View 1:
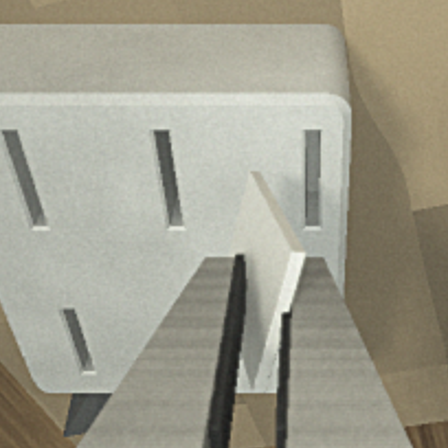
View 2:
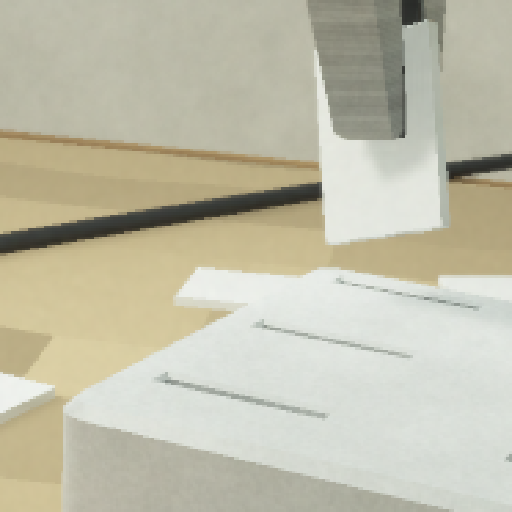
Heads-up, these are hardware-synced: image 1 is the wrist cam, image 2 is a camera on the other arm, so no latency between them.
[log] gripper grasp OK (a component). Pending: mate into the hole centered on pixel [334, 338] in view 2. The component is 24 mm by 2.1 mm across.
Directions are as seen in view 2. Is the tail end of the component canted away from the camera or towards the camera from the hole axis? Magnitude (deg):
21 deg away
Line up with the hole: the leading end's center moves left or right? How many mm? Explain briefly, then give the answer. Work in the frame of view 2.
Leading end at [386, 236], hole at [334, 338]
Gap along the axis ≈ 12.7 mm
Pushed straight in, it lands at [380, 313]
Its miss has a component of 44.8 px right
Scale that way ≈ 6.45 px/mm
Offset = 44.8 / 6.45 = 6.9 mm
Answer: 6.9 mm left
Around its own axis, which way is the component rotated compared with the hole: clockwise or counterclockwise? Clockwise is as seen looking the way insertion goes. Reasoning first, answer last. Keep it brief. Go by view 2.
Across its leading end, its midline runs from [330, 245] to [446, 227]
Matched to the hole, that would run from [317, 243] to [458, 229]
So it's rolled about 18° clockwise
Answer: Clockwise
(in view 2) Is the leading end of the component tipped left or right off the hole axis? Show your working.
Leading end at [386, 236]
10 mm back along its center line: [382, 173]
If it were straight, that would be at [391, 174]
The difference has a component of 8.4 px left
At about 6.4 px/mm, that's 8.4 / 6.4 = 1.3 mm
Its tail end leans asin(1.3 / 10) = 7° that way, so its leading end points right
Answer: Right
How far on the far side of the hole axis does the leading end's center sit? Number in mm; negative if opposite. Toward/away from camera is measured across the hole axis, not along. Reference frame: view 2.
13.9
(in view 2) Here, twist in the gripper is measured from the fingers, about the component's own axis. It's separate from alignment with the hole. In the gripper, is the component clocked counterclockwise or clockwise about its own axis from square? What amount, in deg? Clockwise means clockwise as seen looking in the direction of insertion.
16 deg clockwise
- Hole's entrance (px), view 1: [168, 183]
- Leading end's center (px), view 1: [239, 229]
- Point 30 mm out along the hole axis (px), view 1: [138, 294]
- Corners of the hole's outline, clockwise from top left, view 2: [256, 325], [265, 320], [413, 351], [406, 356]
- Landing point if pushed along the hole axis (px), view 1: [245, 187]
